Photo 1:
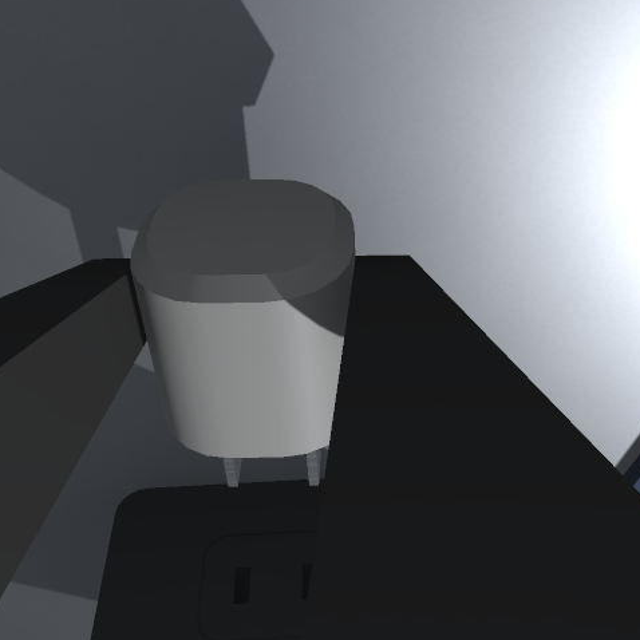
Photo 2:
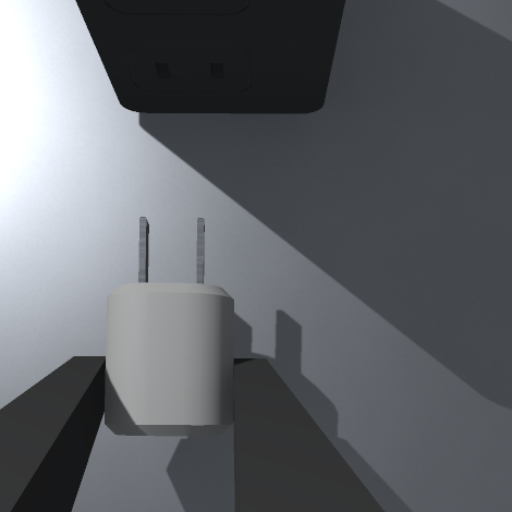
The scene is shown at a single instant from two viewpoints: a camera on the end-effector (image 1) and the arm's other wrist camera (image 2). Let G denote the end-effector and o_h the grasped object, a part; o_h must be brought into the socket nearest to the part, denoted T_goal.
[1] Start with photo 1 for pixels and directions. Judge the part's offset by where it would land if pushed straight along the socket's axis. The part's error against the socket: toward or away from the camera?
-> Toward
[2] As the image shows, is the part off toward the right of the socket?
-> Yes
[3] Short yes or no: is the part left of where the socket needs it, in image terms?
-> No
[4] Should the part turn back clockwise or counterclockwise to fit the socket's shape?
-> counterclockwise
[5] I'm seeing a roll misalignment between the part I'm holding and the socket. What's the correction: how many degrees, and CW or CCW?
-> 3° CCW
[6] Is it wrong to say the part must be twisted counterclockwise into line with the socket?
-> No
